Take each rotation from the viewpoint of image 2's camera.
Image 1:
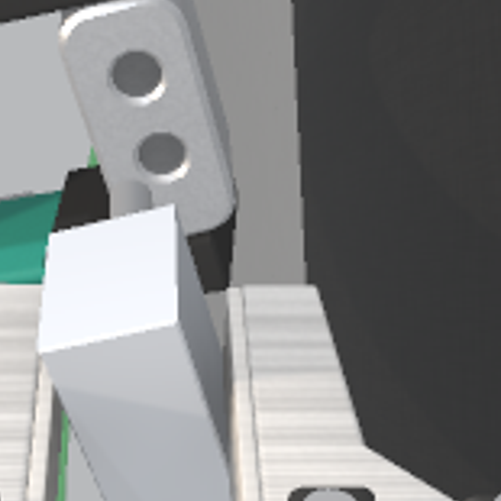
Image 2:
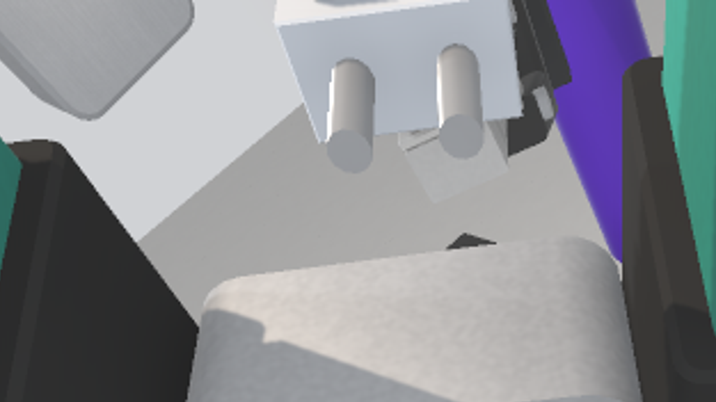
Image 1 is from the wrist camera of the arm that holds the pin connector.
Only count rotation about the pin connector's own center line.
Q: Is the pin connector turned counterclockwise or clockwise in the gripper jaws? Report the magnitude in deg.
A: Clockwise, 16 degrees
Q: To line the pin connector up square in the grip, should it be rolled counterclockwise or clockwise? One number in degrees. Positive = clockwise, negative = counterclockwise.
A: -16
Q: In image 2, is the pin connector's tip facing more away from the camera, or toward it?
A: Toward
